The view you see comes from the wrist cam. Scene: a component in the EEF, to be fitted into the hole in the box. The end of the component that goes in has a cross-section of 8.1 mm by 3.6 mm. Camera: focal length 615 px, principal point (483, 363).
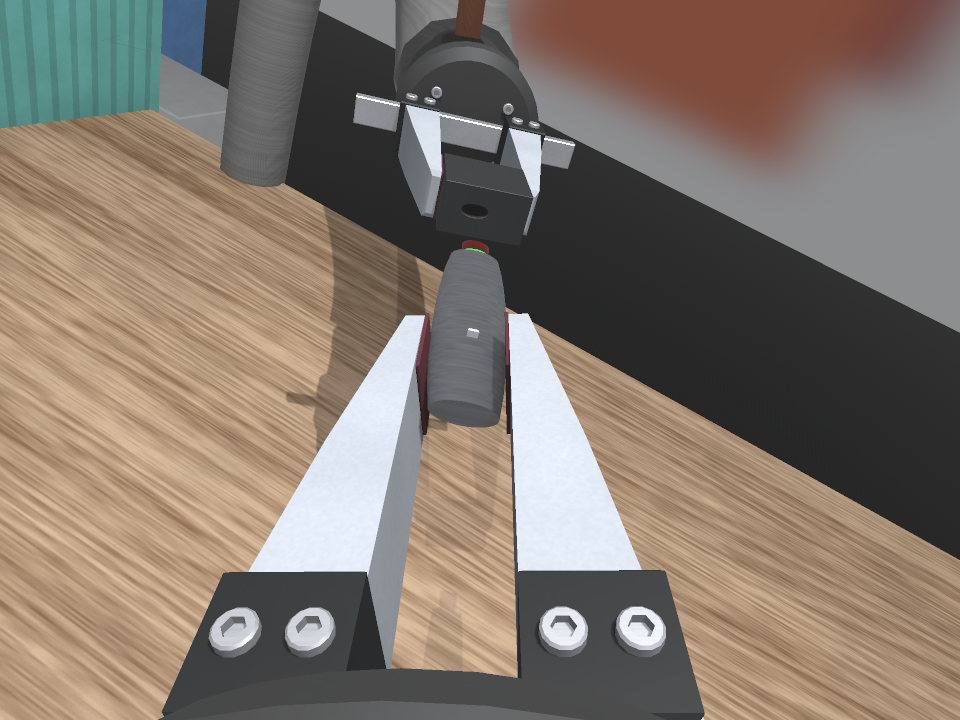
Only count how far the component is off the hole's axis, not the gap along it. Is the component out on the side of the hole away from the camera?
No
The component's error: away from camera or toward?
Toward the camera.
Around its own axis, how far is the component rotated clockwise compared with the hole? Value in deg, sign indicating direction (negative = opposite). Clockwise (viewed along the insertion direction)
0
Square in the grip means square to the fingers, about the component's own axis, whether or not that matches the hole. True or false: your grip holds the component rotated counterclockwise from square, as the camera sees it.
False
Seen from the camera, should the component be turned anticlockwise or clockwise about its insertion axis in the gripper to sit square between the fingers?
Anticlockwise
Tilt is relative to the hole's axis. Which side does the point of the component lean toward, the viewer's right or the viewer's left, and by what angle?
The viewer's right, 5°
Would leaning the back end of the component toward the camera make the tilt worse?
Yes
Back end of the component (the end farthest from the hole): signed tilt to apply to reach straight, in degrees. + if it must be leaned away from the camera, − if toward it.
4°
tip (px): (475, 246)
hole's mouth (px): (474, 211)
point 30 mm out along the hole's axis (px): (481, 250)
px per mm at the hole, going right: 3.0
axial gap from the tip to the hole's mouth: 2.77 cm
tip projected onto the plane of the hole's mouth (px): (470, 210)
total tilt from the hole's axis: 6 deg
